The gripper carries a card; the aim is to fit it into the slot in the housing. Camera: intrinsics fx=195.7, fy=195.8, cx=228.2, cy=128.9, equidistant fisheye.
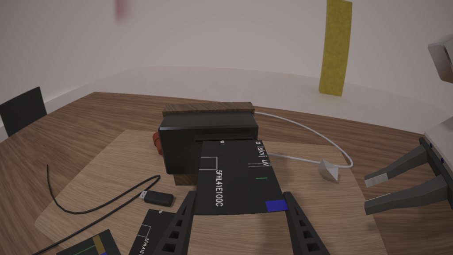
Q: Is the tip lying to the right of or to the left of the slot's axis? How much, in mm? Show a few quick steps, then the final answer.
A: Tip at (232, 140), slot at (223, 140)
Gap along the axis ≈ 7.9 mm
Pushed straight in, it lands at (231, 136)
Its miss has a component of 8.4 px to the right
Scale that way ≈ 1.05 px/mm
Offset = 8.4 / 1.05 = 8.0 mm
Answer: right, 8.0 mm

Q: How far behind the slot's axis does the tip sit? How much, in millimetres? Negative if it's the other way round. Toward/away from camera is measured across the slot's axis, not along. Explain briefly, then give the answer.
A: Tip at (232, 140), slot at (223, 140)
Gap along the axis ≈ 7.9 mm
Pushed straight in, it lands at (231, 136)
Its miss has a component of 2.8 px toward the viewer
Scale that way ≈ 0.9 px/mm
Offset = 2.8 / 0.9 = 3.1 mm
Answer: -3.1

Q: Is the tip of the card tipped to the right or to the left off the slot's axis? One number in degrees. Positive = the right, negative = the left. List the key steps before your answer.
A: Tip at (232, 140)
50 mm back along its center line: (237, 174)
If it were straight, that would be at (239, 177)
The difference has a component of 1.9 px to the left
At about 1.42 px/mm, that's 1.9 / 1.42 = 1.3 mm
Its rear end leans asin(1.3 / 50) = 1° that way, so its tip points to the right
Answer: 1

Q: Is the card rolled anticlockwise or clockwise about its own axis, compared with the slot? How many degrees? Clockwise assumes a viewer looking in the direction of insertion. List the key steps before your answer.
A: Across its tip, its midline runs from (204, 141) to (259, 140)
Matched to the slot, that would run from (204, 141) to (259, 140)
So it's rolled about 0°
Answer: 0°

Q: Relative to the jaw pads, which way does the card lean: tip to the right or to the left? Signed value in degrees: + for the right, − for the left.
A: -4

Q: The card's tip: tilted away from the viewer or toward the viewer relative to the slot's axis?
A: away

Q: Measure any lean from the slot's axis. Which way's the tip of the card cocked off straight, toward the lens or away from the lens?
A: Away

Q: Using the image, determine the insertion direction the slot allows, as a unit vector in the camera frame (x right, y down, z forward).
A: [-0.08, -0.46, 0.88]
